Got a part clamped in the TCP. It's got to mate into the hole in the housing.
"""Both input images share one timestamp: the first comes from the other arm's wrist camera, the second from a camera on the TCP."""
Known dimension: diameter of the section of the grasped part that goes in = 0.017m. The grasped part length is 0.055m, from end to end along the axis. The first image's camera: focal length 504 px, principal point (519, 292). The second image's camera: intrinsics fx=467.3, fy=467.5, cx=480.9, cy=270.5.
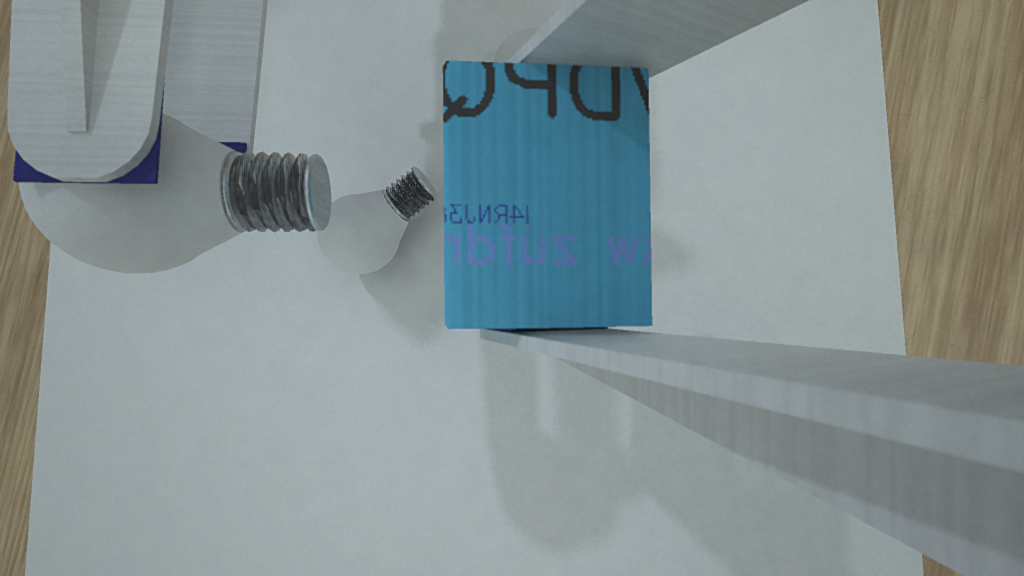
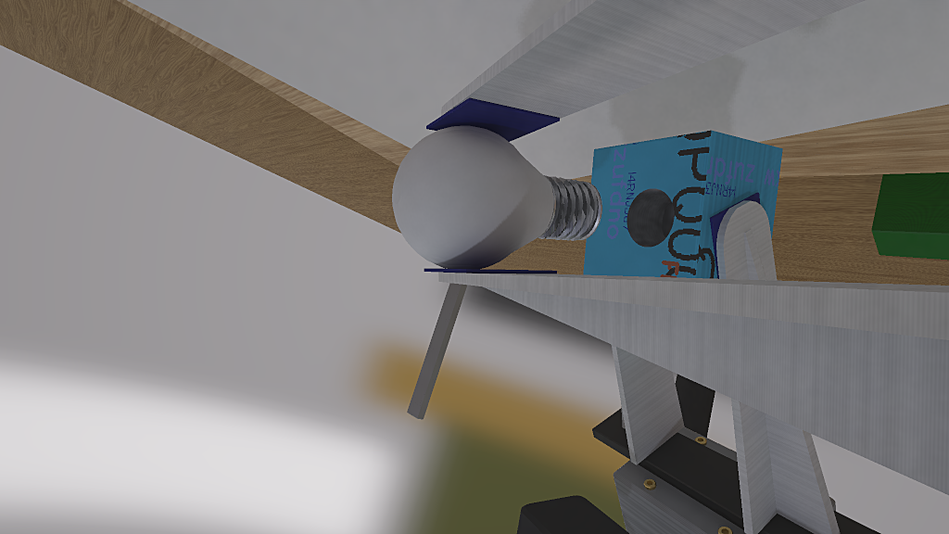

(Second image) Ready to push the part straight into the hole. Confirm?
Yes. It's lined up and straight, so guide it straight in.
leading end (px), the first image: (321, 193)
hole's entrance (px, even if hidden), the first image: (449, 194)
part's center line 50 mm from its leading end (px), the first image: (70, 190)
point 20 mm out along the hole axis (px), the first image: (356, 193)
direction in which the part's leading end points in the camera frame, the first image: [0.99, -0.01, 0.10]
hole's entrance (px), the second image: (649, 218)
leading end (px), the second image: (582, 211)
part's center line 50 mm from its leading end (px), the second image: (416, 195)
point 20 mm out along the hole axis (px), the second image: (601, 213)
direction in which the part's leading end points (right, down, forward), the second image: [0.87, 0.01, 0.49]
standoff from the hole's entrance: 27.2 mm
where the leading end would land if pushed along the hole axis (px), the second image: (649, 218)
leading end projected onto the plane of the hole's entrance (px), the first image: (449, 194)
